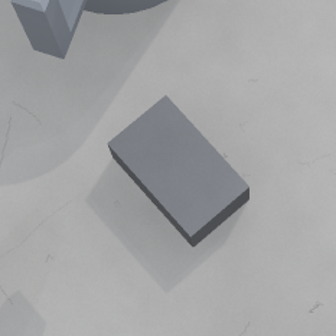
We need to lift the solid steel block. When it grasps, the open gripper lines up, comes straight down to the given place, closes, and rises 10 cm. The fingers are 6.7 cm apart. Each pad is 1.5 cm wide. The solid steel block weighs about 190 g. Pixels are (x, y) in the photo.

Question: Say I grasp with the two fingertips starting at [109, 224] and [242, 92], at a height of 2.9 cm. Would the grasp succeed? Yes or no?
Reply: No
